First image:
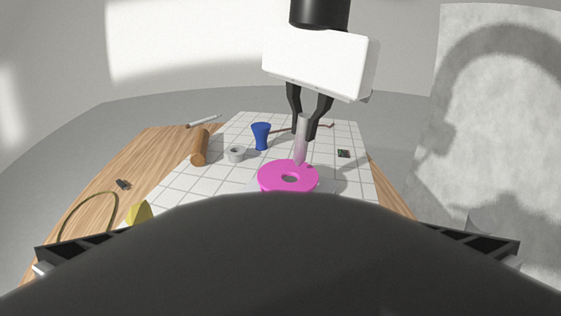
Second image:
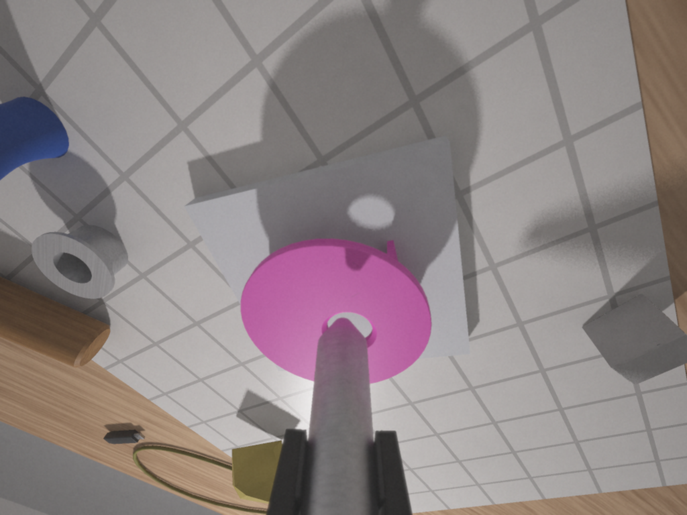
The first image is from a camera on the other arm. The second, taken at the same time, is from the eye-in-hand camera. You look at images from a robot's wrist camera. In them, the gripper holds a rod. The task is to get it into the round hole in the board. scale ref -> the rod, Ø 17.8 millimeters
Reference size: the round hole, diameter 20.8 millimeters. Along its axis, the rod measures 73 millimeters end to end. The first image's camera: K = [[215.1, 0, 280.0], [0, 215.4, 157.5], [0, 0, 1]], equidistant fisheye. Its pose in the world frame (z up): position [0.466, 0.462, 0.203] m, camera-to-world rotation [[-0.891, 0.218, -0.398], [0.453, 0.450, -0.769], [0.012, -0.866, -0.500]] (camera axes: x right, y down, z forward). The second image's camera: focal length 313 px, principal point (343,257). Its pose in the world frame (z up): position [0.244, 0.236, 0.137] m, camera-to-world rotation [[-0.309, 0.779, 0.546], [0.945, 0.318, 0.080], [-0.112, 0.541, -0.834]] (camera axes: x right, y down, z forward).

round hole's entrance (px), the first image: (290,177)
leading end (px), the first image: (298,165)
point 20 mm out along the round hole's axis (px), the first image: (290,164)
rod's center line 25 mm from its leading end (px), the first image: (300,149)
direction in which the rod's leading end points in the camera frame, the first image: [-0.08, 0.82, 0.56]
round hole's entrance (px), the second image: (348,332)
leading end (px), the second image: (342,323)
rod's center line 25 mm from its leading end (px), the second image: (341,380)
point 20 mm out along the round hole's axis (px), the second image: (344,370)
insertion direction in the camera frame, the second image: [0.11, -0.54, 0.83]
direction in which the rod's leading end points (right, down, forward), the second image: [0.01, -0.55, 0.84]
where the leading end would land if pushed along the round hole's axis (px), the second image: (345,304)
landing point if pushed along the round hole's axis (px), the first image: (297,171)
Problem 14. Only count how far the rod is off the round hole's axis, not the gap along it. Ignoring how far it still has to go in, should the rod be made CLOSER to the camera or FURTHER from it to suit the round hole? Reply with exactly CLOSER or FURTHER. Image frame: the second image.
FURTHER
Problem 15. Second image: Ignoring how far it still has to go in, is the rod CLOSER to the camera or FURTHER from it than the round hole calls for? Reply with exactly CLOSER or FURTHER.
CLOSER
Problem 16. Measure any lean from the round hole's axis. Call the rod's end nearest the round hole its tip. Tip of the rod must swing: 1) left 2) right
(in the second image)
2
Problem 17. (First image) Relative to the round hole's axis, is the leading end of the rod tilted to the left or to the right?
left
